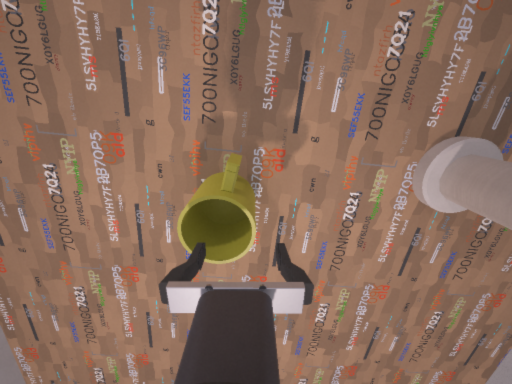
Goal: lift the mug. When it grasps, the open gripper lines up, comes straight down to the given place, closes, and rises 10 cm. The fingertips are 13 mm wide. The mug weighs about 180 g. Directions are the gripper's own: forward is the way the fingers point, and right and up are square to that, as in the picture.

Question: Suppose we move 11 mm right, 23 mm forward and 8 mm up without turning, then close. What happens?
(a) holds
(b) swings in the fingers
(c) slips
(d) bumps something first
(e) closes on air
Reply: a

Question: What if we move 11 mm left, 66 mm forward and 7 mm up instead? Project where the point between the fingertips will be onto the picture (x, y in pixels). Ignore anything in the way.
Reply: [234, 210]

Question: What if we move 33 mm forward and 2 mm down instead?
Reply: [242, 231]
